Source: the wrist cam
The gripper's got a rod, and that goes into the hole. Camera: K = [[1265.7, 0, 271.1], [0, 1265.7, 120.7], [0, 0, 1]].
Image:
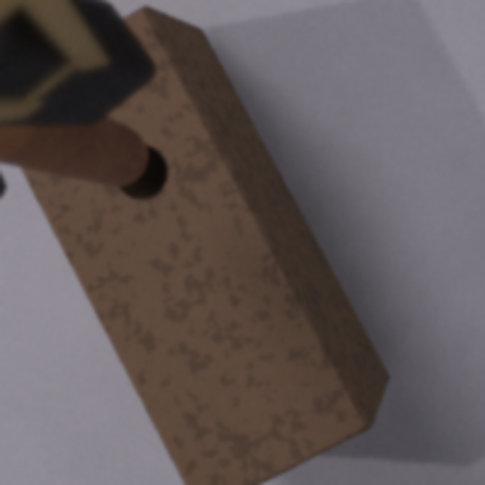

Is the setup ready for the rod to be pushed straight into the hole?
Not yet. Tilt the rod's rear end 5.8° left and 4.1° down in the image, pivoting on its tip. Move the rod 3.7 mm left and 3.2 mm down in the image. Then push it straight in.
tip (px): (116, 155)
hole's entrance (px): (141, 172)
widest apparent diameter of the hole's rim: 56 px
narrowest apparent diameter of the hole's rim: 54 px
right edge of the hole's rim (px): (168, 172)
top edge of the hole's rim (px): (141, 143)
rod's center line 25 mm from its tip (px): (84, 144)
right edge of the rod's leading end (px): (147, 156)
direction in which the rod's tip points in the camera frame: [0.06, 0.09, 0.99]
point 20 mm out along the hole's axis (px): (109, 174)
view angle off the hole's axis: 15.0°
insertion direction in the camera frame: [0.16, 0.02, 0.99]
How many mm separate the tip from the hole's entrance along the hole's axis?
Hard to tell from nearly end-on: about 17 to 41 mm. A side view would settle it.
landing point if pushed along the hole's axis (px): (161, 154)
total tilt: 7.2°
